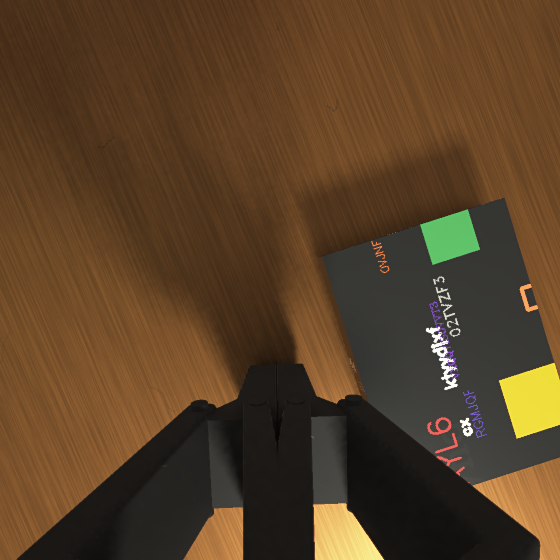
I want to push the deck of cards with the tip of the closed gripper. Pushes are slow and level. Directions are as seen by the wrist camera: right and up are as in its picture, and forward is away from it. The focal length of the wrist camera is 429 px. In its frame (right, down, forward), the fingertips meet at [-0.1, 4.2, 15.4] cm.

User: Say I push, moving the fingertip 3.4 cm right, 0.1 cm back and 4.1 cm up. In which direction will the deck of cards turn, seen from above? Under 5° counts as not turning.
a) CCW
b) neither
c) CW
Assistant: c

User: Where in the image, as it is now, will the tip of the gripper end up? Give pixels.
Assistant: [373, 281]

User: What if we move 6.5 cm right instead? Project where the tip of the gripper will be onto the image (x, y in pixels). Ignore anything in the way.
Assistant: [459, 396]

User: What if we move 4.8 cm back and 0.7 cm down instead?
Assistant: [276, 478]

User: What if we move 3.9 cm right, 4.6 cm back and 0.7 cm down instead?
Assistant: [432, 475]
